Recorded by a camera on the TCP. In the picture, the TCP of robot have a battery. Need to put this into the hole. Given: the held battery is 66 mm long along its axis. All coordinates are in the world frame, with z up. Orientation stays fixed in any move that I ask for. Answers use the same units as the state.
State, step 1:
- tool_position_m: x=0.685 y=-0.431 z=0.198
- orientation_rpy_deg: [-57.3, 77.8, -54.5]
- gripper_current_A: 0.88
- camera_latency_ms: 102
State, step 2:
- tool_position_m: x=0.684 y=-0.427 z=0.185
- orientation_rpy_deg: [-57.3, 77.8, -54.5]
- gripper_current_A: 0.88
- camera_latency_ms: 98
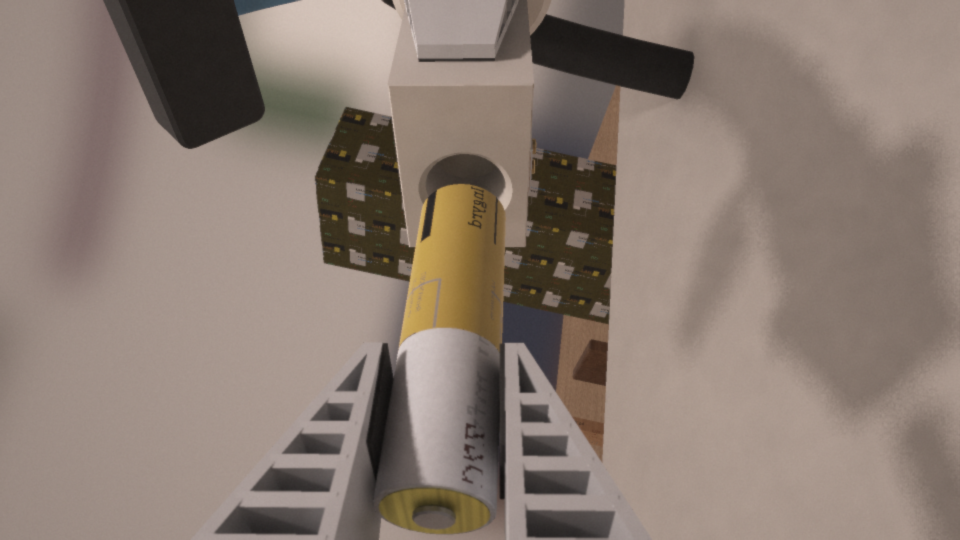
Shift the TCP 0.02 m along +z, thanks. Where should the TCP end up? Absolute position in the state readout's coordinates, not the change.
x=0.684 y=-0.427 z=0.205
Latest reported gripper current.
0.88 A
